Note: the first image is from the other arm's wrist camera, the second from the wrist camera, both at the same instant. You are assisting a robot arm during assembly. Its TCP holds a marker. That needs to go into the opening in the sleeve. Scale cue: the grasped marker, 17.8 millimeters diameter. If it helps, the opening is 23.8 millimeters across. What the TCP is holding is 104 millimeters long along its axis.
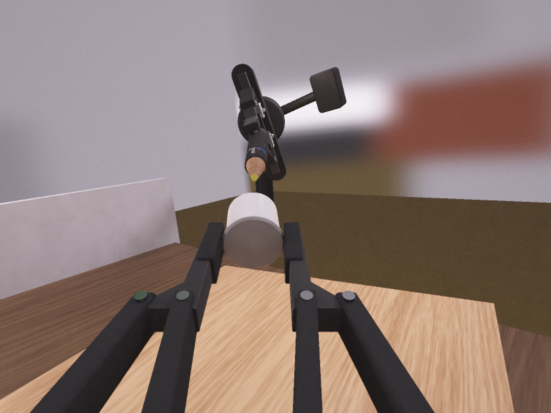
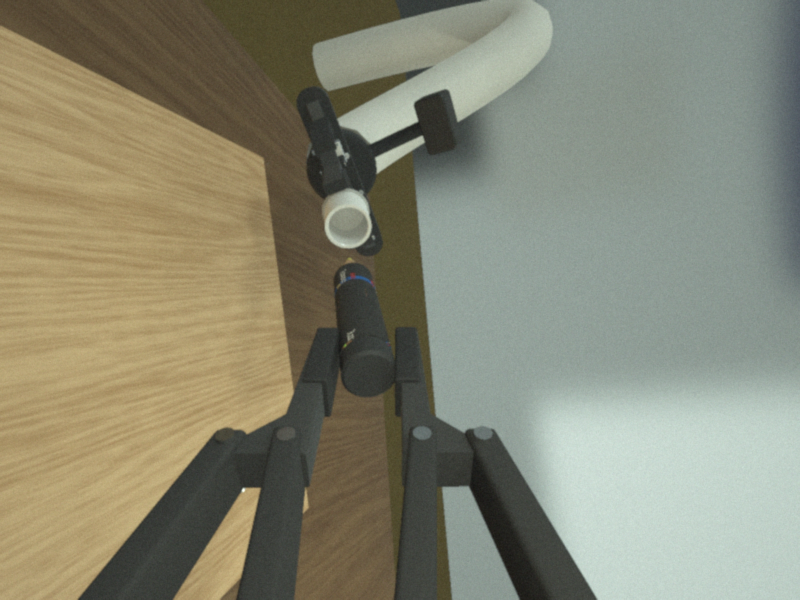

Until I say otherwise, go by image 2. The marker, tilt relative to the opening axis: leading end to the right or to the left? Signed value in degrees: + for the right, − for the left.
-0.6

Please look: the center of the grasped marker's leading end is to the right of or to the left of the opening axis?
Left

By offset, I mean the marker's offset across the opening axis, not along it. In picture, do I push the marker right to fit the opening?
Yes

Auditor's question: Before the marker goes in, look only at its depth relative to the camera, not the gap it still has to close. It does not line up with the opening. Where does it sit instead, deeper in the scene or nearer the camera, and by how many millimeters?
Nearer the camera, 1.2 mm

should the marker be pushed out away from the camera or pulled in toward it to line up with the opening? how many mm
pushed out away from the camera, 1.2 mm

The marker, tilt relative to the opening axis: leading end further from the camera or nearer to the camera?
Further
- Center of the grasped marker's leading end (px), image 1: (254, 181)
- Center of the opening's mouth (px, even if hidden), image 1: (252, 214)
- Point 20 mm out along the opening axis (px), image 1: (252, 198)
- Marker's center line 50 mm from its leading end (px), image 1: (256, 155)
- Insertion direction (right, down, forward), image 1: [0.07, 0.48, -0.87]
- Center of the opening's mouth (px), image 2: (348, 226)
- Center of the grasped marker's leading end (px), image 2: (349, 259)
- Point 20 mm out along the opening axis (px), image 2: (350, 239)
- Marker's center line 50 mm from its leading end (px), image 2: (356, 301)
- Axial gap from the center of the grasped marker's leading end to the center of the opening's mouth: 5.02 cm
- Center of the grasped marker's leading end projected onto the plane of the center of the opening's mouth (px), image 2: (344, 225)
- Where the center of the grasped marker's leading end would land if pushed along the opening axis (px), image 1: (255, 217)

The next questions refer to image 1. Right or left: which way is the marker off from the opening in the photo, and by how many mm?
Right, 1.7 mm

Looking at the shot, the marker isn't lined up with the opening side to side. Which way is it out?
Right

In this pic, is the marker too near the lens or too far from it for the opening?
Too far

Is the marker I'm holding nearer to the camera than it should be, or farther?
It's farther than it should be.
